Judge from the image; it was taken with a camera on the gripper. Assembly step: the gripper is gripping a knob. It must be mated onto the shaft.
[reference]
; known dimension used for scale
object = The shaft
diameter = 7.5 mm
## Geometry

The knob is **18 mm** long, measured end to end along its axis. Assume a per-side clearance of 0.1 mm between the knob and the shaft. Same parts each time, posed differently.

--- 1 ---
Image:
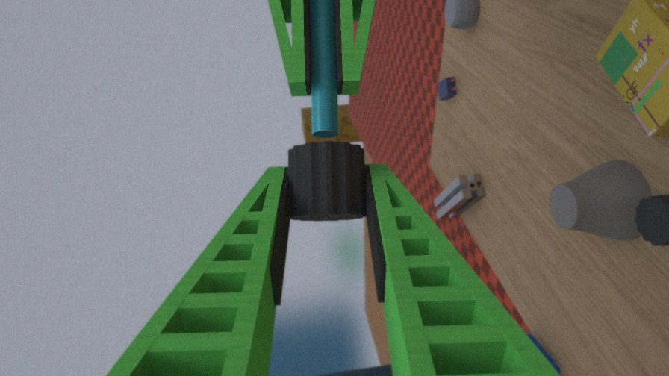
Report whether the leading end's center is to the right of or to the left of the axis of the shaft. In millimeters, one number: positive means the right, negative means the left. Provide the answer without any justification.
0.1
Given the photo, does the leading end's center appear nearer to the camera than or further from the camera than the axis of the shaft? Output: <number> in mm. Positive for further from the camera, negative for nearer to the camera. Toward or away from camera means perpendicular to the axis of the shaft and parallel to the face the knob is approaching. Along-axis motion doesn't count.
-2.9
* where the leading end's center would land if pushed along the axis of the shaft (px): (325, 131)
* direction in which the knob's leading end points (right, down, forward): [-0.03, -0.99, 0.16]

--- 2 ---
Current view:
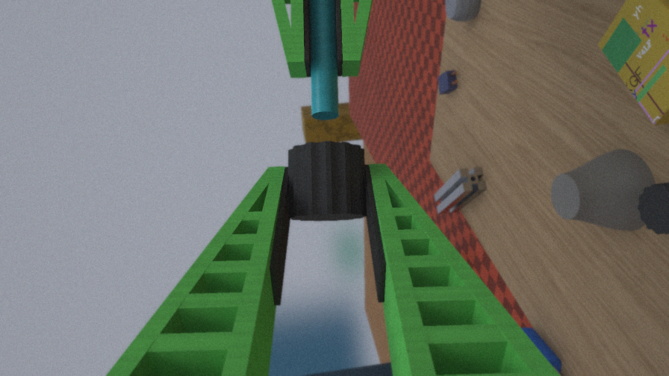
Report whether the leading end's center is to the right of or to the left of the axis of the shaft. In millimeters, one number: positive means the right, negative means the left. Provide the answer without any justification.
0.0
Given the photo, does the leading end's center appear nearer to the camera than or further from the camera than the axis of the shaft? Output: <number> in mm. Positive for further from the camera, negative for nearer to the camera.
0.0
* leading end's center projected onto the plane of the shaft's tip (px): (325, 115)
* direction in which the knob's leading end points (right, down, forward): [-0.03, -0.99, 0.16]

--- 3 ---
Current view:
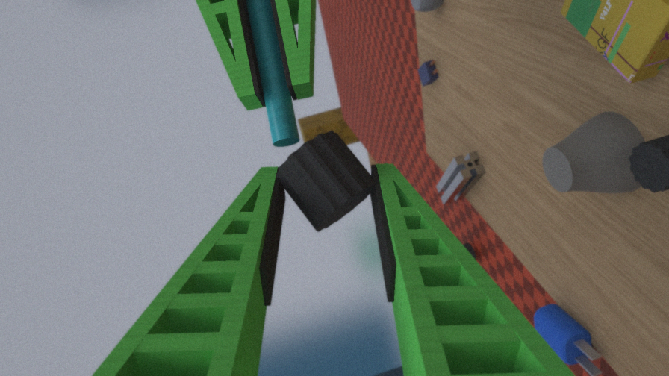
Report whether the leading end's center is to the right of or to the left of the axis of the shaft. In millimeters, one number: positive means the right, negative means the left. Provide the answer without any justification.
4.7
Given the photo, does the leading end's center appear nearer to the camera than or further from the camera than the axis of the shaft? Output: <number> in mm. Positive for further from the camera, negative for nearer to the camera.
-0.5
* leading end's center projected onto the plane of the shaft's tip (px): (303, 138)
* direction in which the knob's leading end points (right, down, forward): [-0.61, -0.77, 0.19]

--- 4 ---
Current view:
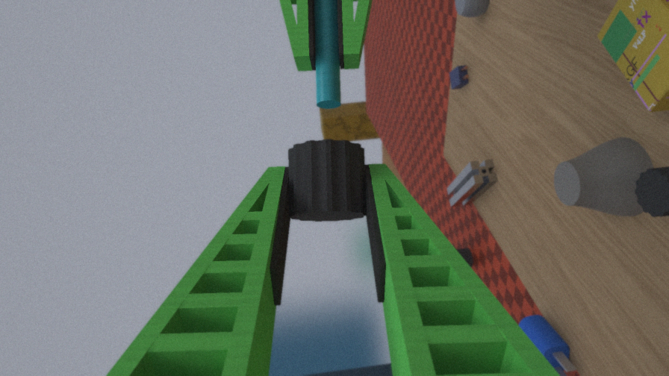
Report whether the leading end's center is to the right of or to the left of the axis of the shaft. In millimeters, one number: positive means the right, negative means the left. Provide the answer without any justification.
-1.0
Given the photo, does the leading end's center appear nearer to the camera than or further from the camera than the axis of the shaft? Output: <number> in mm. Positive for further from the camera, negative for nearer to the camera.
-11.9
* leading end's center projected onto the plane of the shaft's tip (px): (324, 90)
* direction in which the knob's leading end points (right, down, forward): [-0.03, -0.98, 0.20]

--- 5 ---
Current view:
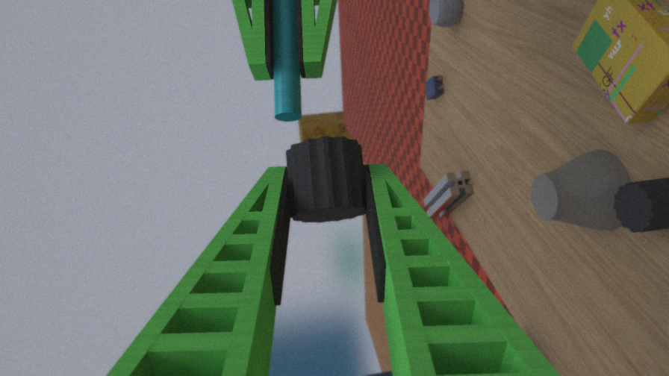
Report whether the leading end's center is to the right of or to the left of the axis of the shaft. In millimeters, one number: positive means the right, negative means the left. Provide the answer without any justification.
9.4
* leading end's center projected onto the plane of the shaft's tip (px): (322, 115)
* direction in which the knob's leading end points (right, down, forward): [-0.10, -0.96, 0.25]

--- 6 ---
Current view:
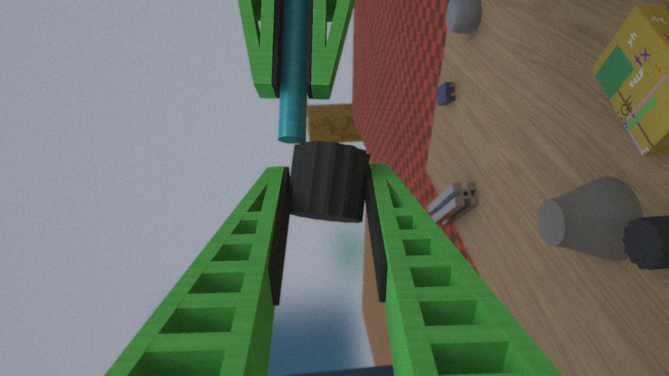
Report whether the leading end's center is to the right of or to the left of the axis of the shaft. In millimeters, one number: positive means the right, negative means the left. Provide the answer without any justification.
10.9
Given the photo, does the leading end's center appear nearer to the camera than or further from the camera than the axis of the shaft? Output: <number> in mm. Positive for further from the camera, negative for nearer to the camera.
2.3
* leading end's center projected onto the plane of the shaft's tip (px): (332, 143)
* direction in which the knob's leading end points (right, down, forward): [0.12, -0.98, 0.15]

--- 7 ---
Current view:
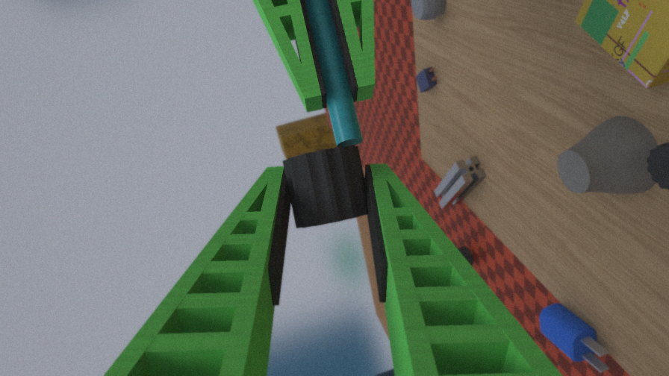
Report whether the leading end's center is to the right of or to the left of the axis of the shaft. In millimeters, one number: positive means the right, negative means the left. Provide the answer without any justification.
-8.5
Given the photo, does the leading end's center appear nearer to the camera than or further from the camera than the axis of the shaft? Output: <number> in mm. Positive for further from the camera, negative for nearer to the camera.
-4.3
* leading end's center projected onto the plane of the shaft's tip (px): (318, 146)
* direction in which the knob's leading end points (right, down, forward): [-0.20, -0.98, 0.01]

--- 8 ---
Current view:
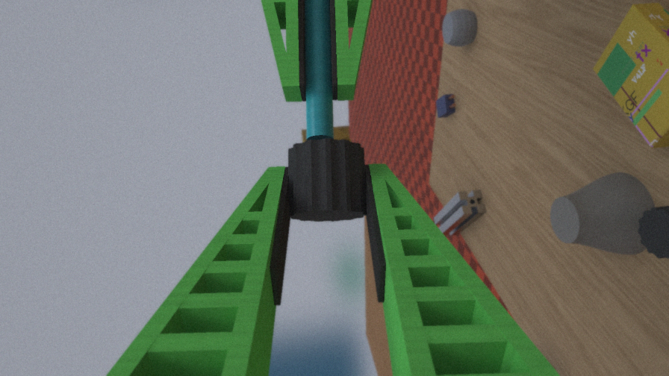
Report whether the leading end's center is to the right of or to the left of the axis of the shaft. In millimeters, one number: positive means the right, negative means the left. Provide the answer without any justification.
1.6
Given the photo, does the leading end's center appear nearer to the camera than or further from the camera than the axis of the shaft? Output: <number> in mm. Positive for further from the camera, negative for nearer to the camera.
-0.1
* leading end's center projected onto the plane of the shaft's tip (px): (325, 139)
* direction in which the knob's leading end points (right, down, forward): [-0.03, -0.98, 0.21]
